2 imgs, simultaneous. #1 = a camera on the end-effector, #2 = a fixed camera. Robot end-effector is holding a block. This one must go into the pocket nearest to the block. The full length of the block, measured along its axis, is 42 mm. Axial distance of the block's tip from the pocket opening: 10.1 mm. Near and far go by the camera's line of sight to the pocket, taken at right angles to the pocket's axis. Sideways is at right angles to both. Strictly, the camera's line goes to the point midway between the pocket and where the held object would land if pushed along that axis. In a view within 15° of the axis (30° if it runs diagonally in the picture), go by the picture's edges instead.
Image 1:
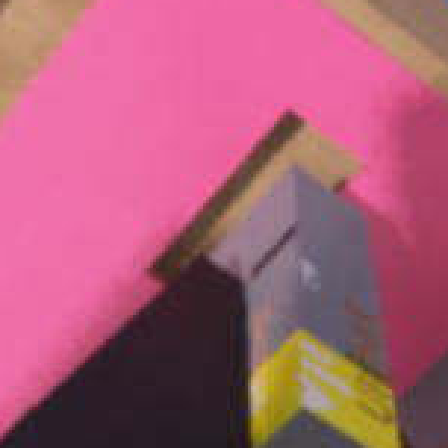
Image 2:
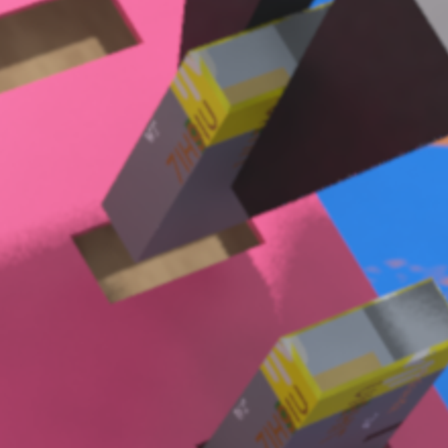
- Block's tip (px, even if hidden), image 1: [255, 267]
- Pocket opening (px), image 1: [253, 221]
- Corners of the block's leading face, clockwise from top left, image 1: [294, 167], [356, 212], [219, 360], [157, 320]
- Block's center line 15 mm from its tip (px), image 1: [253, 342]
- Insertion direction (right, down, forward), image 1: [-0.03, -0.41, 0.91]
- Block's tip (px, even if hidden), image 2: [191, 207]
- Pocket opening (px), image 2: [168, 239]
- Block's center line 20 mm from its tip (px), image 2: [235, 136]
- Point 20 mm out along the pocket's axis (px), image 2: [212, 169]
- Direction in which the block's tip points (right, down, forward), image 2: [-0.32, 0.43, 0.85]
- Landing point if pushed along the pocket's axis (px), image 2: [169, 242]
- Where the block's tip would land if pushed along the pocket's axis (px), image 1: [256, 224]

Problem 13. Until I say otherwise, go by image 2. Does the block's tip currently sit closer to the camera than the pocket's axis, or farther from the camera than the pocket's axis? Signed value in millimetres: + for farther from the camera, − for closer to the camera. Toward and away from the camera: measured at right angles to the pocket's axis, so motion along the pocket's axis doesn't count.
-0.4

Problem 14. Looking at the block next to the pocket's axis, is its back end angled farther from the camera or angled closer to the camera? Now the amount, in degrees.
0°

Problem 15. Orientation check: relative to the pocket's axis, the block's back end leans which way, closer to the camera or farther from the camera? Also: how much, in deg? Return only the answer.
0°

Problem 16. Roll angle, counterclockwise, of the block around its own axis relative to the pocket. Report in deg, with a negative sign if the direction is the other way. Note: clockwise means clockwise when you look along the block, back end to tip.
0

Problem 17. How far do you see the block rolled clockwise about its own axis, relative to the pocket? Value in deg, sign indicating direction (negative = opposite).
0

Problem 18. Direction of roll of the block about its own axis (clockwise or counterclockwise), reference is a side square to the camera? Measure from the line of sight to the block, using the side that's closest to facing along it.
Clockwise
